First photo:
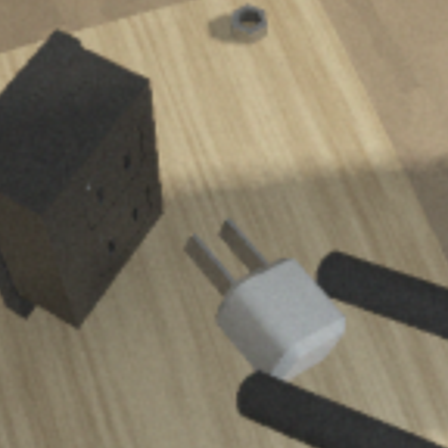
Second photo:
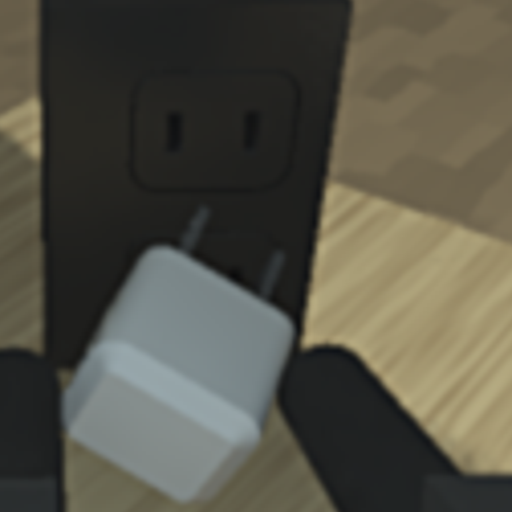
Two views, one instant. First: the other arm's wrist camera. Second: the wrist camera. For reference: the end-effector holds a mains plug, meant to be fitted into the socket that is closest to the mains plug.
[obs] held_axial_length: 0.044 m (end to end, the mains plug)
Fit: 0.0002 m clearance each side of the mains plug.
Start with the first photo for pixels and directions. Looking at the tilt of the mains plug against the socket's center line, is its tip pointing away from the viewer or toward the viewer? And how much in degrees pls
away, 7°
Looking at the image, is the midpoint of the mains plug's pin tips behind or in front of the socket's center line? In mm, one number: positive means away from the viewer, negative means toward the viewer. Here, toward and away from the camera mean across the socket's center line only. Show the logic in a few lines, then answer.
The first photo: tip at (206, 232), socket at (114, 178)
The second photo: tip at (233, 243), socket at (213, 132)
Let g be the gap along the axis, d the offset away from the first photo's camera, and s the offset downward in the first photo
s ≈ 1.1 mm
In the first photo it looks 28.2 mm out along the axis: 0.93 g + 0.36 d = 28.2
In the second photo it looks 16.3 mm out along the axis: 0.47 g + 0.87 d + 0.12 s = 16.3
Solving: g = 29.2 mm, d = 2.8 mm
Final answer: 2.8
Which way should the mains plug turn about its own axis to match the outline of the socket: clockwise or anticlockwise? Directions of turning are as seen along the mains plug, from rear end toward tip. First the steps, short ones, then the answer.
Across its tip, its midline runs from (186, 241) to (225, 224)
Matched to the socket, that would run from (184, 247) to (227, 218)
So it's rolled about 24° clockwise
Final answer: anticlockwise
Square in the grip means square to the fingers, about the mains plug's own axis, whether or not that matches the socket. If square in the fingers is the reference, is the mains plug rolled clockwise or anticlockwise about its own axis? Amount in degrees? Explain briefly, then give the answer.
Across its tip, its midline runs from (186, 241) to (225, 224)
Square in the fingers, that would run from (184, 247) to (227, 218)
So it's rolled about 24° clockwise
Final answer: clockwise, 24°
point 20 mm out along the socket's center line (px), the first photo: (176, 211)
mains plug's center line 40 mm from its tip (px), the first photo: (301, 345)
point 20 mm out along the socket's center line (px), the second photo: (227, 194)
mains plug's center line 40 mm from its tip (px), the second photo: (158, 416)
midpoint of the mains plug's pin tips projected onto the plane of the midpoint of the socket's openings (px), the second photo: (212, 149)
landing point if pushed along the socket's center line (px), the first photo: (115, 183)
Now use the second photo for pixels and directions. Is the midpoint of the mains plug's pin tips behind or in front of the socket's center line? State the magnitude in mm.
behind, 2.9 mm
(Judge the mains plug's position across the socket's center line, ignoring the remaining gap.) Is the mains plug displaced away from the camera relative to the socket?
Yes
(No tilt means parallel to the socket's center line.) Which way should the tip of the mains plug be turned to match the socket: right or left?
Left
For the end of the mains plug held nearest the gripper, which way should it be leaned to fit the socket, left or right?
right
